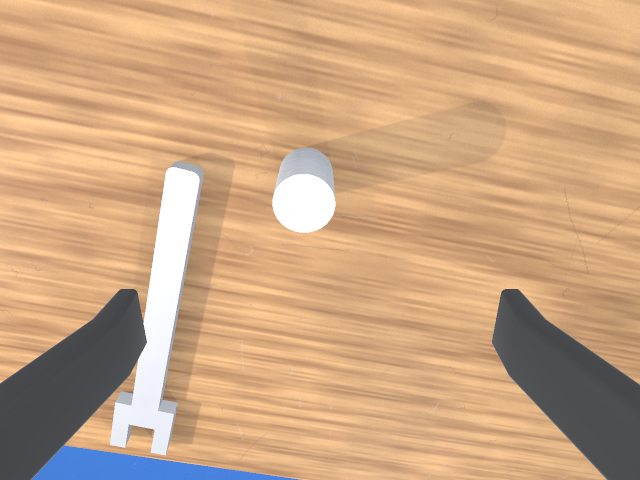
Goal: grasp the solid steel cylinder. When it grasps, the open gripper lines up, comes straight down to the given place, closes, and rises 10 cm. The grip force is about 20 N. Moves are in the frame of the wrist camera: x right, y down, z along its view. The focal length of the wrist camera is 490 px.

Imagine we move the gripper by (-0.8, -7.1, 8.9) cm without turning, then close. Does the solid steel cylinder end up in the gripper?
No

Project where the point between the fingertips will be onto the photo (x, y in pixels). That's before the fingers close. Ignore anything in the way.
(303, 144)

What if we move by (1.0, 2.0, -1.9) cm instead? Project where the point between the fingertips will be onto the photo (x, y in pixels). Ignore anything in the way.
(357, 403)

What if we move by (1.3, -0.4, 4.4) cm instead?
(351, 290)
